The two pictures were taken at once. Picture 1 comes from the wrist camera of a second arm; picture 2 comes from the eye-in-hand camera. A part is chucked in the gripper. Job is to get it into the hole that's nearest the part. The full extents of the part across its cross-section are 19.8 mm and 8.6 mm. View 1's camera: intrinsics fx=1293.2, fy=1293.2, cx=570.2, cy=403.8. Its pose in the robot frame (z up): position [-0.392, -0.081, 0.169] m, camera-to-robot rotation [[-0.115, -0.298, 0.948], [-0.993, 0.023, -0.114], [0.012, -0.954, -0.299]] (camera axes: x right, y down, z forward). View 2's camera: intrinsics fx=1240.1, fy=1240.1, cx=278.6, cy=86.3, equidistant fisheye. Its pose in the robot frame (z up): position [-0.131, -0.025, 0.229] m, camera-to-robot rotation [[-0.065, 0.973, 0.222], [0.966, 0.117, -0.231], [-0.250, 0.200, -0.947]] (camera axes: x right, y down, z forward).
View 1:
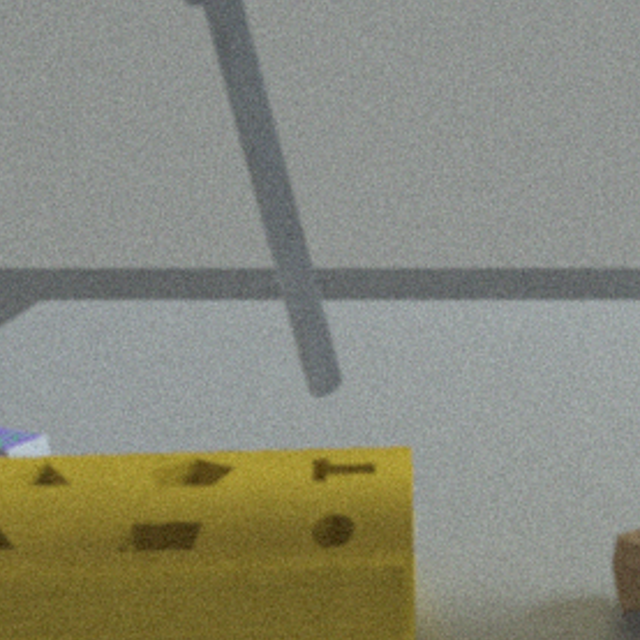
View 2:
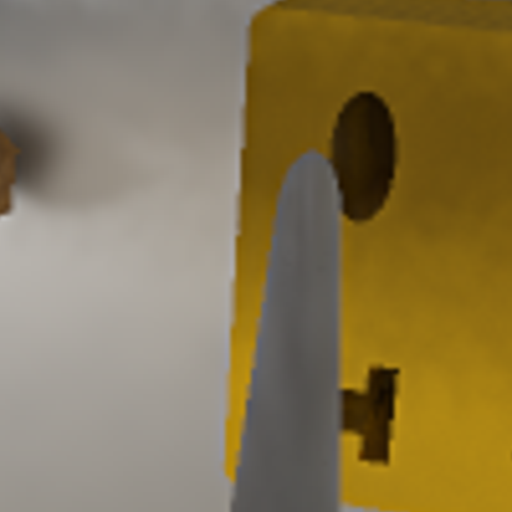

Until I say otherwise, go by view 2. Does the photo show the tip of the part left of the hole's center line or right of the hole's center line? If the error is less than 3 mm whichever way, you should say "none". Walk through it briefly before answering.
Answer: Tip at [308, 221], hole at [362, 158]
Gap along the axis ≈ 39.6 mm
Pushed straight in, it lands at [363, 147]
Its miss has a component of 1.2 px right
Scale that way ≈ 6.05 px/mm
Offset = 1.2 / 6.05 = 0.2 mm
Answer: none

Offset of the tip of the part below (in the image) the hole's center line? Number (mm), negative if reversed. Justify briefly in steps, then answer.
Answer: Tip at [308, 221], hole at [362, 158]
Gap along the axis ≈ 39.6 mm
Pushed straight in, it lands at [363, 147]
Its miss has a component of 10.2 px up in the image
Scale that way ≈ 5.94 px/mm
Offset = 10.2 / 5.94 = 1.7 mm
Answer: -1.7

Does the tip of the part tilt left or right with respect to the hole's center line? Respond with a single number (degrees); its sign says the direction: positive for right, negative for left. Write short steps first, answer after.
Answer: Tip at [308, 221]
50 mm back along its center line: [294, 394]
If it were straight, that would be at [188, 377]
The difference has a component of 104.1 px right
At about 10.18 px/mm, that's 104.1 / 10.18 = 10.2 mm
Its back end leans asin(10.2 / 50) = 12° that way, so its tip points left
Answer: -12

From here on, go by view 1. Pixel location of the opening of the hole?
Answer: [333, 530]

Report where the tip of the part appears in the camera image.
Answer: [326, 386]

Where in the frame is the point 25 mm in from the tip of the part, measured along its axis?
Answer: [300, 290]

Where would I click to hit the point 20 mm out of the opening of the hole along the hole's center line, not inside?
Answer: [330, 458]

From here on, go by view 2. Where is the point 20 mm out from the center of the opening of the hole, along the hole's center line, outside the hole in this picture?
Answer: [337, 192]

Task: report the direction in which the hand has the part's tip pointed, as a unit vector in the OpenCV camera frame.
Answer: [0.05, -0.22, 0.97]

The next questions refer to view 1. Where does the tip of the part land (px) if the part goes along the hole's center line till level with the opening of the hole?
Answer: [332, 533]
